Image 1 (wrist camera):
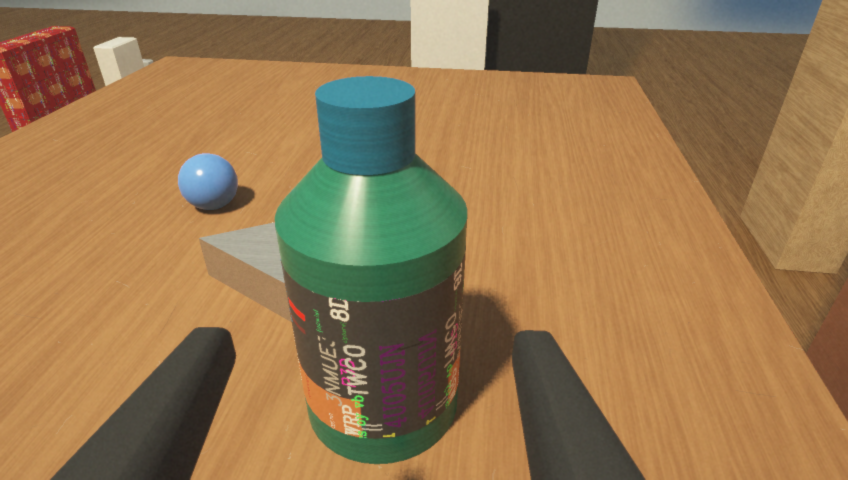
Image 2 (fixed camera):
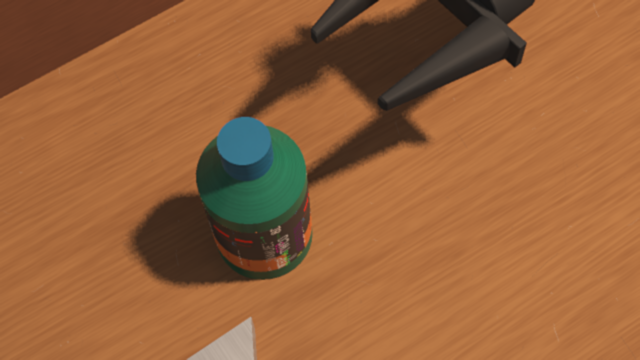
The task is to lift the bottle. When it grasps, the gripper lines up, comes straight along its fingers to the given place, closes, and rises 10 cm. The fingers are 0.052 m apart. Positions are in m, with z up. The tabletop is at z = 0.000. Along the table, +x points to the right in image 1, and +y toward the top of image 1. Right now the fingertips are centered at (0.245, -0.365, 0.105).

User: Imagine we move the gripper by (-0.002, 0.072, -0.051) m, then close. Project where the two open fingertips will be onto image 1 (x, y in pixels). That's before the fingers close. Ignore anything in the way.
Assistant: (315, 303) and (464, 304)

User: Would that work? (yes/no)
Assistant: no

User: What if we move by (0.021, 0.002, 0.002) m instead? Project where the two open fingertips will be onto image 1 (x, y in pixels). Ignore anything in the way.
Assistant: (348, 328) and (626, 330)

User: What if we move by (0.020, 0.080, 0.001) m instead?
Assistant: (373, 158) and (541, 159)
